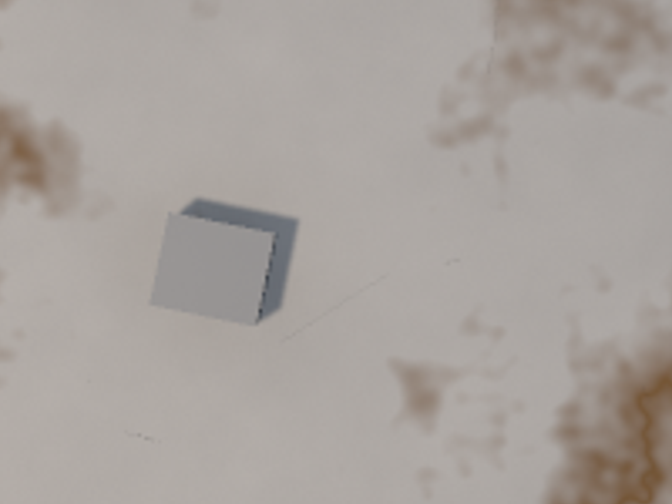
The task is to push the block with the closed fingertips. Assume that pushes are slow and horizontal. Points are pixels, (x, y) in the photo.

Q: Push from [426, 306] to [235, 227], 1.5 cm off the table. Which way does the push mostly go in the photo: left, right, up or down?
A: left

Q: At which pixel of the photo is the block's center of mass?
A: [215, 268]

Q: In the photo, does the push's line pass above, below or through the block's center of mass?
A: Above it

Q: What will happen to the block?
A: It slides, and turns counterclockwise by about 40° (seen from above).
